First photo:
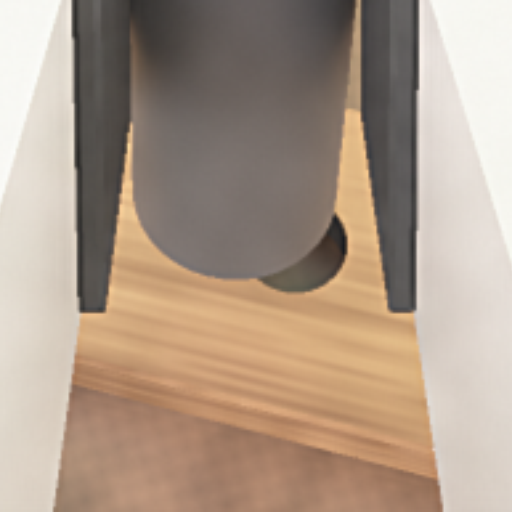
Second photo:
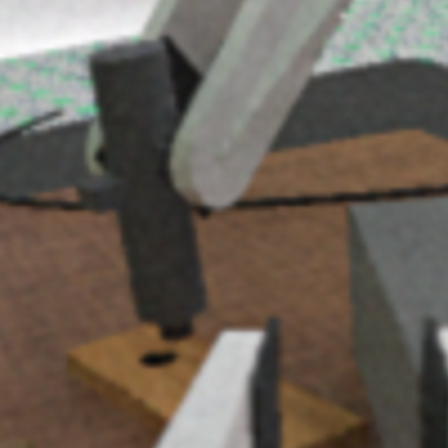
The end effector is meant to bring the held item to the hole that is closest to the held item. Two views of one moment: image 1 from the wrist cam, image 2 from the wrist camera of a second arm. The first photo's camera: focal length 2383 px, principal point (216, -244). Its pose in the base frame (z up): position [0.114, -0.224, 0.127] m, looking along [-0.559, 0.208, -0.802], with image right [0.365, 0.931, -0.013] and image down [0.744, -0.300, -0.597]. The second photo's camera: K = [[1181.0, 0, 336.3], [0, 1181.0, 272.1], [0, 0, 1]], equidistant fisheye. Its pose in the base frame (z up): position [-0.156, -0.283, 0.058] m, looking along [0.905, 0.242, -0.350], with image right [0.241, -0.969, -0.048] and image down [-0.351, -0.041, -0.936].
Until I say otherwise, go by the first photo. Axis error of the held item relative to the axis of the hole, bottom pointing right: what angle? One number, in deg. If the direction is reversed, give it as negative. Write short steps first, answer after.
Bottom at (232, 229)
20 mm back along its center line: (239, 76)
If it were straight, that would be at (230, 97)
The difference has a component of 7.9 px right
At about 15.03 px/mm, that's 7.9 / 15.03 = 0.5 mm
Its rear end leans asin(0.5 / 20) = 1° that way, so its bottom points left
Final answer: -1
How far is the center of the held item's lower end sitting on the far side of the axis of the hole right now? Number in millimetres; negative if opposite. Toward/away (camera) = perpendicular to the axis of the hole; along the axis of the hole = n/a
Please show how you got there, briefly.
The first photo: bottom at (232, 229), hole at (294, 243)
The second photo: bottom at (177, 334), hole at (158, 358)
Let g be the gap along the axis, d the offset away from the first photo's camera, and s the offset to the right in the first photo
s ≈ -4.6 mm
In the first photo it looks 0.8 mm out along the axis: 0.42 g + 0.9 d + 0.03 s = 0.8
In the second photo it looks 4.4 mm out along the axis: 0.91 g - 0.28 d + 0.3 s = 4.4
Solving: g = 5.8 mm, d = -1.7 mm
Final answer: -1.7
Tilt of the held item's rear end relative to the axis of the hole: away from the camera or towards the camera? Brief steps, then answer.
Bottom at (232, 229)
20 mm back along its center line: (239, 76)
If it were straight, that would be at (230, 97)
The difference has a component of 21.9 px away from the camera
At about 13.3 px/mm, that's 21.9 / 13.3 = 1.6 mm
Its rear end leans asin(1.6 / 20) = 5° that way, so its bottom points towards the camera
Final answer: Away
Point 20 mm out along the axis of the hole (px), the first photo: (298, 117)
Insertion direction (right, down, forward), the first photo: [0.01, 0.60, 0.80]
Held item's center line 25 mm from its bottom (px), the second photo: (155, 217)
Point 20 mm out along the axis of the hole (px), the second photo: (147, 265)
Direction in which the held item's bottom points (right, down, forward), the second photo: [0.12, 0.91, 0.39]
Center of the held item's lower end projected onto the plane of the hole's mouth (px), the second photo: (180, 360)
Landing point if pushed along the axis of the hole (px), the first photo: (233, 263)
